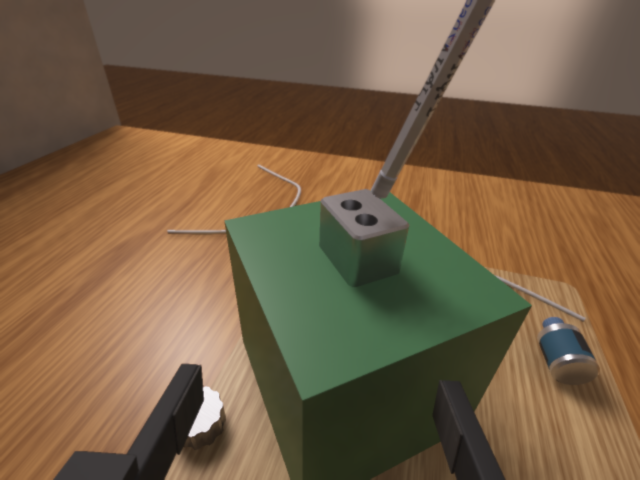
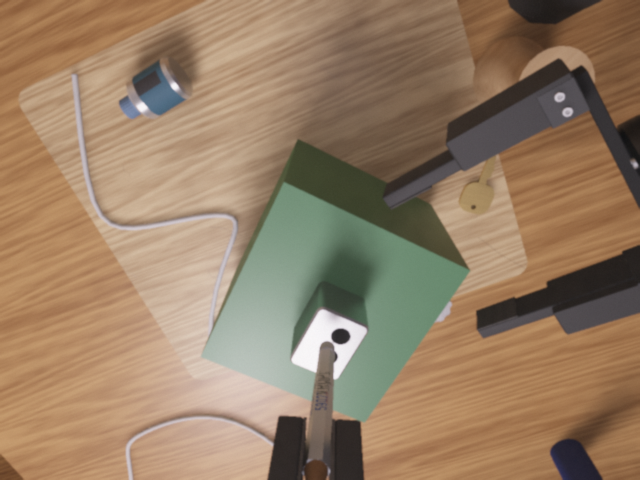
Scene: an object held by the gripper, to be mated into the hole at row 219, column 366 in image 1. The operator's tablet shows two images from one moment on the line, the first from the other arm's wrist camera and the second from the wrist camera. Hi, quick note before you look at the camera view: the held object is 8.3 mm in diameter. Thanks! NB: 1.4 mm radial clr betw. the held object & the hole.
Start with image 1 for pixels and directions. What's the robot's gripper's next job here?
Tilt the object's rear end 16° left and 8° to the far side, pivoting on its leading end. Move the object 4.1 mm left and 6.0 mm to the near side. Then push it straight in.
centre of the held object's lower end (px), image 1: [378, 193]
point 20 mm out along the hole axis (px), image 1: [371, 182]
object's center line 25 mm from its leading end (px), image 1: [401, 149]
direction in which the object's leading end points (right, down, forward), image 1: [-0.28, 0.66, 0.70]
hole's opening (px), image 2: [340, 336]
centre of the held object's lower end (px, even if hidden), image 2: [327, 347]
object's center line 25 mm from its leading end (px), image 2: [325, 364]
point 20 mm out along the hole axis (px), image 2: [341, 359]
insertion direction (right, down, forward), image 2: [0.02, -0.39, 0.92]
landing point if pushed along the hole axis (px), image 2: [327, 335]
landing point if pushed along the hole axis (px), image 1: [375, 214]
